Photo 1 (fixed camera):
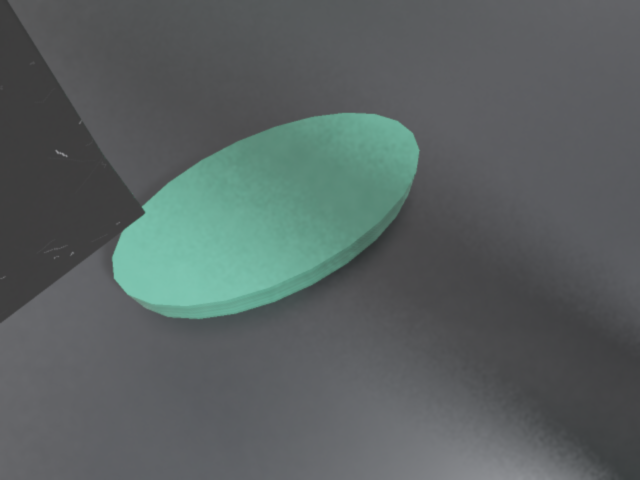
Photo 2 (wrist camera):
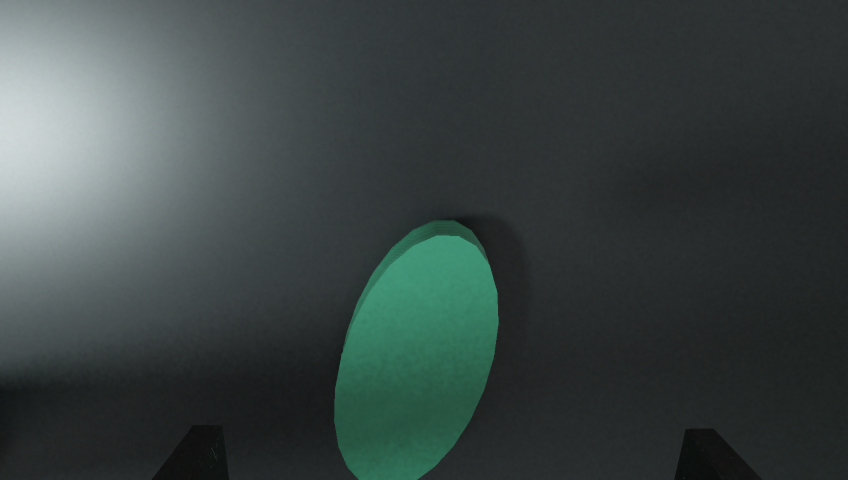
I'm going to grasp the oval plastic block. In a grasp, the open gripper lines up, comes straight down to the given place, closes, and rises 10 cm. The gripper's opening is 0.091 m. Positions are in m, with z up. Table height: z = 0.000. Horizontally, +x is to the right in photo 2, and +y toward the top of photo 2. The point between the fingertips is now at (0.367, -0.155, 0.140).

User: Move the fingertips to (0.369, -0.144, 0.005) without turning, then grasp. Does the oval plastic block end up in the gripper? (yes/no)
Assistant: no

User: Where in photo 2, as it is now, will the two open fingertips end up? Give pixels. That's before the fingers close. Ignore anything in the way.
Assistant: (330, 215) and (543, 219)
